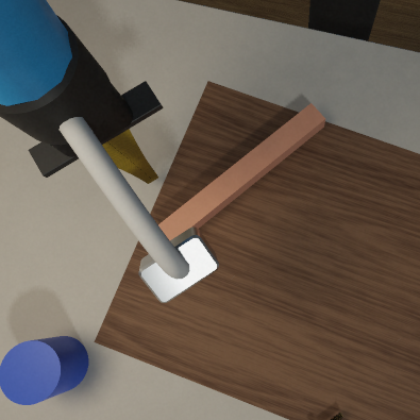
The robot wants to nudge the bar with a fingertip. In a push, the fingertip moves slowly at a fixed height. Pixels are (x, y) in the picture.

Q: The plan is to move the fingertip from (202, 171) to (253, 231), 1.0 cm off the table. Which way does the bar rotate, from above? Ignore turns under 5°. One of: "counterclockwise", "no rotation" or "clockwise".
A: counterclockwise
